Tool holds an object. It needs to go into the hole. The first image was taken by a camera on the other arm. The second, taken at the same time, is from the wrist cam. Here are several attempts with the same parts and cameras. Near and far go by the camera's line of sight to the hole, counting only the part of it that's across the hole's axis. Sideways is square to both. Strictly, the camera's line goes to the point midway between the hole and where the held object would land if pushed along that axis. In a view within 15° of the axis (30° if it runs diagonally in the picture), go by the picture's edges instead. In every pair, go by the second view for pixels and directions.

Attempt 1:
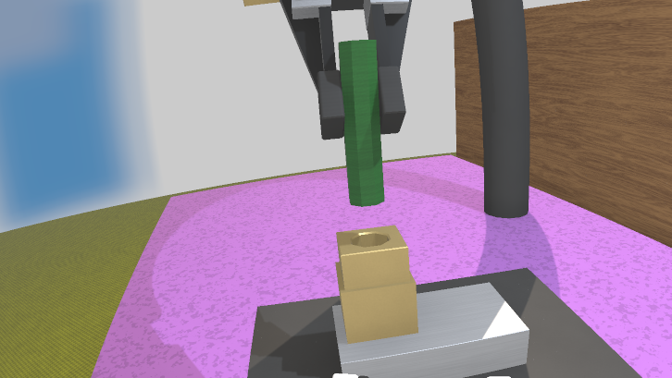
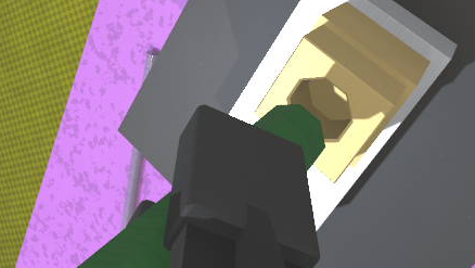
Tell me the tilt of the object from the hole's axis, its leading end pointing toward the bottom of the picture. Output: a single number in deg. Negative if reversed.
0.0
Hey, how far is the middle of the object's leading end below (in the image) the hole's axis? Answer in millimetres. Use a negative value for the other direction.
0.0

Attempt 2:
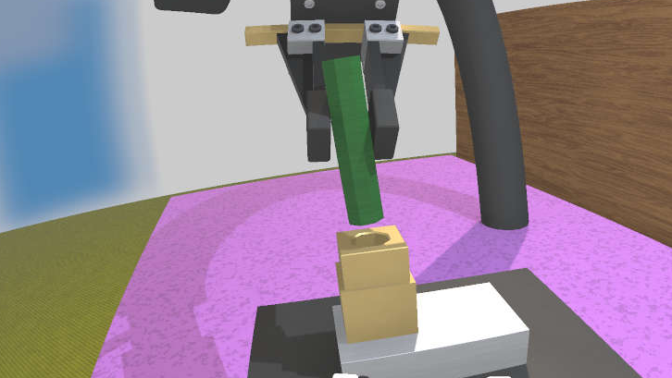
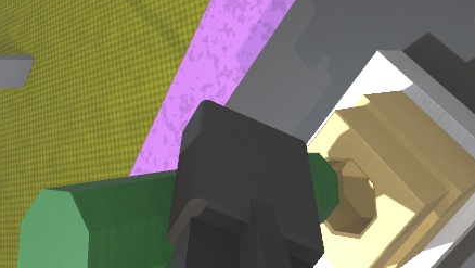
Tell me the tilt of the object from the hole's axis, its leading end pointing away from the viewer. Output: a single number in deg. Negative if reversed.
4.5
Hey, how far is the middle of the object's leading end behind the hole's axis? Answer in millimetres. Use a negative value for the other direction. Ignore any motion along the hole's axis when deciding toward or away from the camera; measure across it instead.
0.4

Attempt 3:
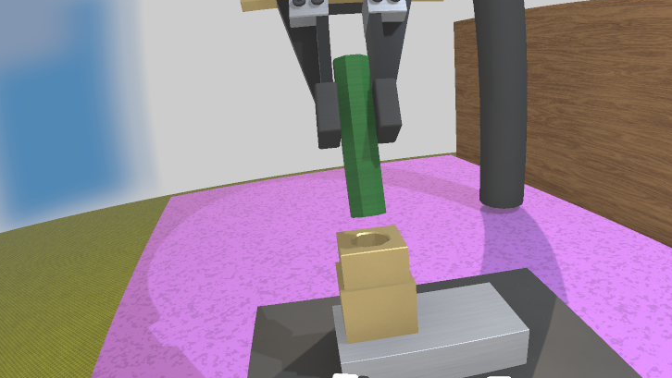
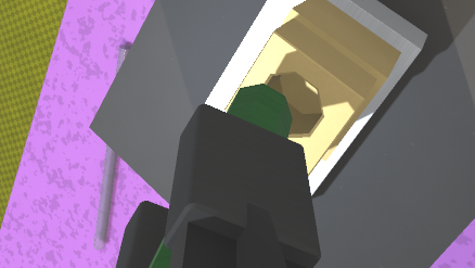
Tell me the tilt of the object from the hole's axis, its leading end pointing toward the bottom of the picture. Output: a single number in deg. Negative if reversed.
-5.7
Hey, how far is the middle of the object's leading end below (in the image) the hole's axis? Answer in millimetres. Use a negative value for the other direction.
-2.2
